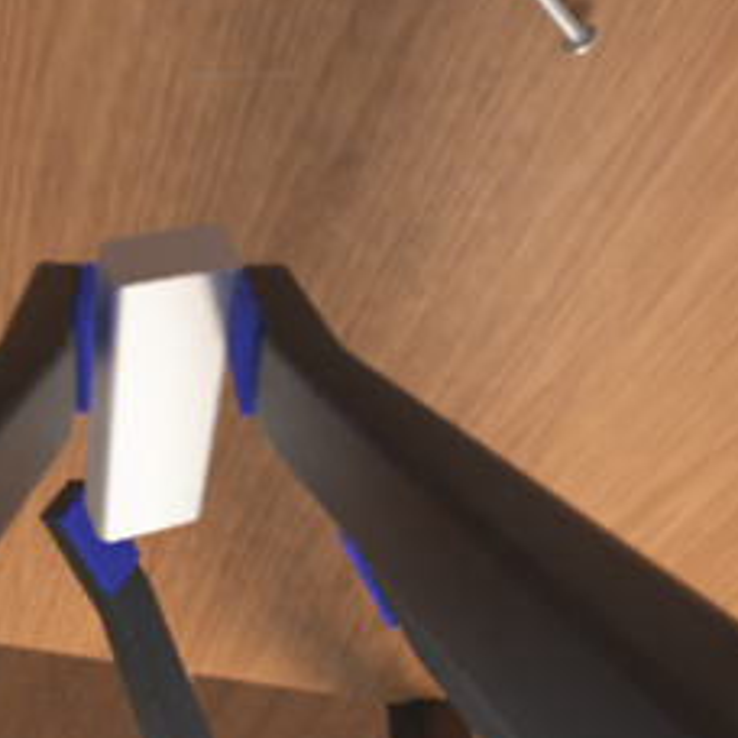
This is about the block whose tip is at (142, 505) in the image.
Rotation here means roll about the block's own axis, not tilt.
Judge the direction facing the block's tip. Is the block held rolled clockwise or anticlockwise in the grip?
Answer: Clockwise
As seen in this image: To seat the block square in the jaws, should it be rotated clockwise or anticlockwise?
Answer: Clockwise
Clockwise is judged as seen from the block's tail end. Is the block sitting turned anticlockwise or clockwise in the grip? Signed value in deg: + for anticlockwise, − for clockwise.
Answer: 18
